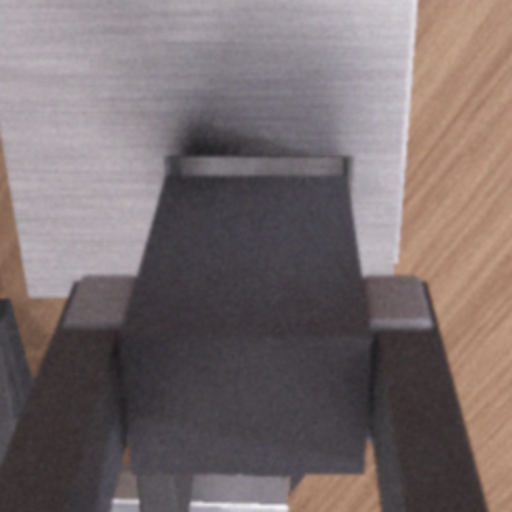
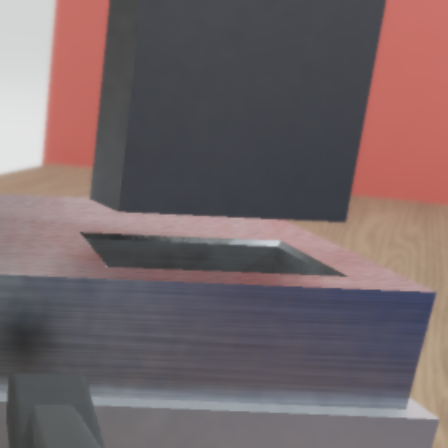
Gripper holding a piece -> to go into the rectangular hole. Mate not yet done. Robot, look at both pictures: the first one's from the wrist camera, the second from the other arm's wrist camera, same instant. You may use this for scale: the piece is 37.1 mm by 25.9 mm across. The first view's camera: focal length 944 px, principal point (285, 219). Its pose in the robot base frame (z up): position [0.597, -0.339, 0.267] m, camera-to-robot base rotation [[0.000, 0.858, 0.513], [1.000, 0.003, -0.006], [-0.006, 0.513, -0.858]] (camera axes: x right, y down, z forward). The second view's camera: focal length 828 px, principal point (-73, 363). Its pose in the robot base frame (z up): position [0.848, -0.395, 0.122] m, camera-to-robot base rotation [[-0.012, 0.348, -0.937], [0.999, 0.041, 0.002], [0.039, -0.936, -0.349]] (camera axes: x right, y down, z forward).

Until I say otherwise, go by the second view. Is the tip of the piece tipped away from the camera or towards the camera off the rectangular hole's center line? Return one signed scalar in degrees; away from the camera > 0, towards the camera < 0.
-4.5

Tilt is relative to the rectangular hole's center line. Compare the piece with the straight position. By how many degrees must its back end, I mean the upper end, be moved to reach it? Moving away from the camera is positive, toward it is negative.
-4.5°

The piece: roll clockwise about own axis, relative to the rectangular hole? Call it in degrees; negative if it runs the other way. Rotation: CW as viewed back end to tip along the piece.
0.0

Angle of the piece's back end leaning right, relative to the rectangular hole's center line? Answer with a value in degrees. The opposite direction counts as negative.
-1.1

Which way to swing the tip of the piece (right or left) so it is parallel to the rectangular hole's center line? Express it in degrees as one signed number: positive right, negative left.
-1.1
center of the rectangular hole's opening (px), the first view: (259, 214)
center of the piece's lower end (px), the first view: (257, 232)
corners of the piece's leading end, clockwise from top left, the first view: (165, 175), (347, 175), (344, 285), (171, 285)
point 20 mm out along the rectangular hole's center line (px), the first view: (256, 265)
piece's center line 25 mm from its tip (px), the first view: (253, 293)
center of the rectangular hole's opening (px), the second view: (202, 252)
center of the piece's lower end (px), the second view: (207, 209)
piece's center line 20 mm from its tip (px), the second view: (223, 91)
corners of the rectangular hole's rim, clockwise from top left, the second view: (85, 233), (278, 241), (340, 275), (112, 265)
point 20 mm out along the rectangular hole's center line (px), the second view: (220, 138)
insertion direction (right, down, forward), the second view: [-0.04, 0.94, 0.35]
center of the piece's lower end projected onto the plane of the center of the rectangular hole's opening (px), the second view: (200, 252)
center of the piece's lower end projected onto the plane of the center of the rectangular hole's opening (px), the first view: (258, 213)
